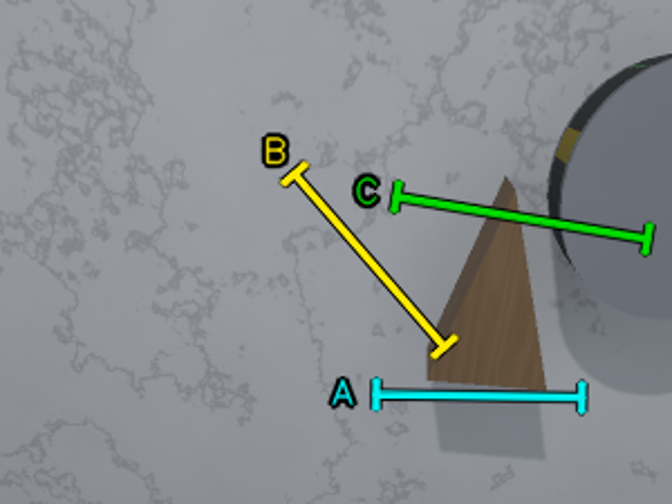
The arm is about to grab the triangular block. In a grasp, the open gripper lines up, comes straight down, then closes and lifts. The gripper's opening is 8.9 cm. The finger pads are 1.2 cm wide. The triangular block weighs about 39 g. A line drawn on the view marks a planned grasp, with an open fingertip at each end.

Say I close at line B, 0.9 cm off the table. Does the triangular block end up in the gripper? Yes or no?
No
